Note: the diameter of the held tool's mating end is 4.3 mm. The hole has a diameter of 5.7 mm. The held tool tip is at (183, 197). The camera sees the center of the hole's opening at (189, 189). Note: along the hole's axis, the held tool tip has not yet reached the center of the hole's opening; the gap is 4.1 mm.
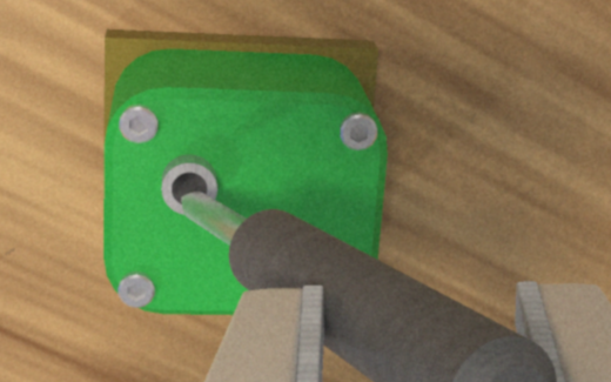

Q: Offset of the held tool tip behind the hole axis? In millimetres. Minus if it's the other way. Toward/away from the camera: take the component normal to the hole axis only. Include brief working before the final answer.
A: Tip at (183, 197), hole at (189, 189)
Gap along the axis ≈ 4.1 mm
Pushed straight in, it lands at (183, 188)
Its miss has a component of 0.6 px toward the viewer
Scale that way ≈ 5.98 px/mm
Offset = 0.6 / 5.98 = 0.1 mm
Answer: -0.1

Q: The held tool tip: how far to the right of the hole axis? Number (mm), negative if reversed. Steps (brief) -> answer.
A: Tip at (183, 197), hole at (189, 189)
Gap along the axis ≈ 4.1 mm
Pushed straight in, it lands at (183, 188)
Its miss has a component of 6.1 px to the left
Scale that way ≈ 6.4 px/mm
Offset = 6.1 / 6.4 = 1.0 mm
Answer: -1.0

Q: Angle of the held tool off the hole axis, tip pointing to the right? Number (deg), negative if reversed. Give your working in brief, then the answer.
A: Tip at (183, 197)
50 mm back along its center line: (309, 276)
If it were straight, that would be at (183, 346)
The difference has a component of 126.8 px to the right
At about 8.56 px/mm, that's 126.8 / 8.56 = 14.8 mm
Its tail end leans asin(14.8 / 50) = 17° that way, so its tip points to the left
Answer: -17

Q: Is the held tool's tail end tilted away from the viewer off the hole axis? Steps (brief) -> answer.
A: Tip at (183, 197)
50 mm back along its center line: (309, 276)
If it were straight, that would be at (183, 346)
The difference has a component of 57.1 px toward the viewer
At about 7.74 px/mm, that's 57.1 / 7.74 = 7.4 mm
Its tail end leans asin(7.4 / 50) = 9° that way, so its tip points away from the viewer
Answer: no

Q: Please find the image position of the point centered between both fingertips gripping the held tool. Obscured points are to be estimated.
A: (419, 304)

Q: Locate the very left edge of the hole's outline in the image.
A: (171, 189)

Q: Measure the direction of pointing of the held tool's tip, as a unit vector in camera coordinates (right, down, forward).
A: [-0.40, -0.20, 0.89]

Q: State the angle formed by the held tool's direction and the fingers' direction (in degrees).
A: 27

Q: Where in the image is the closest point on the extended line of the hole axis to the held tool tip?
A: (189, 198)
